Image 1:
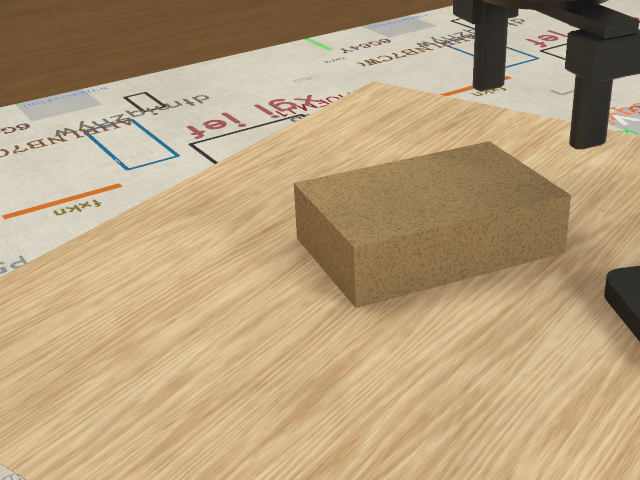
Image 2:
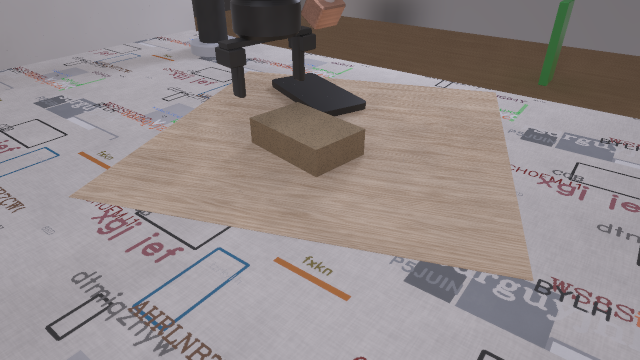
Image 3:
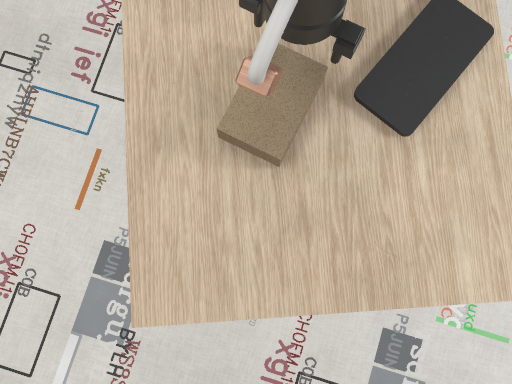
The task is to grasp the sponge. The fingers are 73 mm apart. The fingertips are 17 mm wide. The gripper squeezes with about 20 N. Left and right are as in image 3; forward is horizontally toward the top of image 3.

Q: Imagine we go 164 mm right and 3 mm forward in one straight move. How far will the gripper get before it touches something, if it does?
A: All the way
